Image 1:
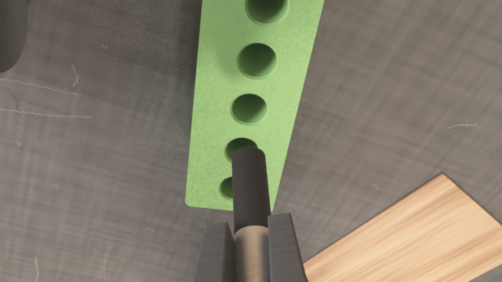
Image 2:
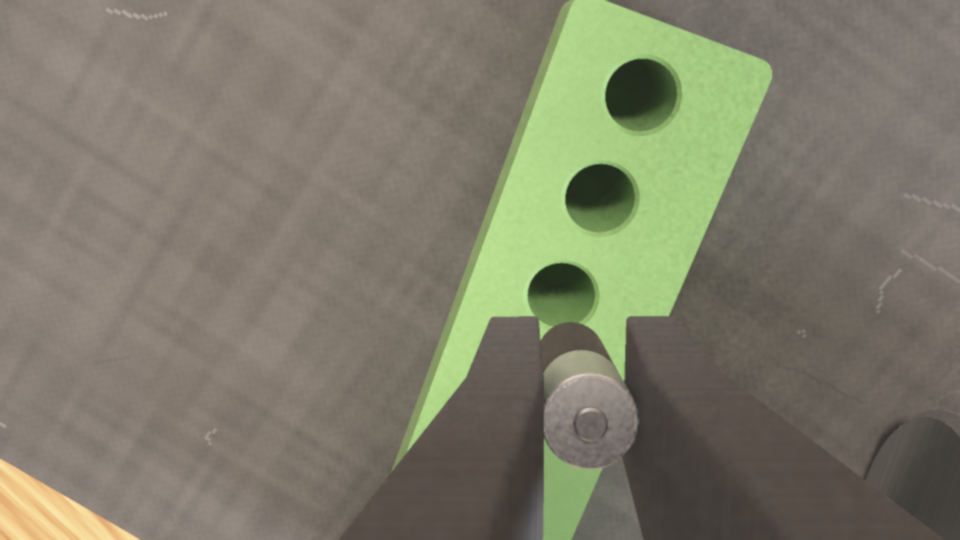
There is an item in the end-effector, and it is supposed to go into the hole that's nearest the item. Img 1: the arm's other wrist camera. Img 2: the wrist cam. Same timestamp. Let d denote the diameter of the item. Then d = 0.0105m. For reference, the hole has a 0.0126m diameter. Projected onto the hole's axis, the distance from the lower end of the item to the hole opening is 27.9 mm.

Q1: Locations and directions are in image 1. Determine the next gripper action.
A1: Tilt the item's rear end 3° left and 11° towards the camera, pivoting on its tip. Shift the item 1 mm away from the camera. Then slide it straight in.
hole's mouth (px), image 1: [249, 109]
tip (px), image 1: [248, 156]
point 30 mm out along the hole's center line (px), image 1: [249, 163]
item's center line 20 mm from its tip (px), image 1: [252, 211]
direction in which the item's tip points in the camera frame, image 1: [-0.05, -0.74, 0.67]
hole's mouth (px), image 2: [561, 296]
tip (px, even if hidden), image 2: [570, 355]
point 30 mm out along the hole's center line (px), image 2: [571, 353]
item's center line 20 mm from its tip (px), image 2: [577, 379]
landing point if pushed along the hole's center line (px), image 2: [561, 302]
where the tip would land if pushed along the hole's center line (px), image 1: [248, 107]
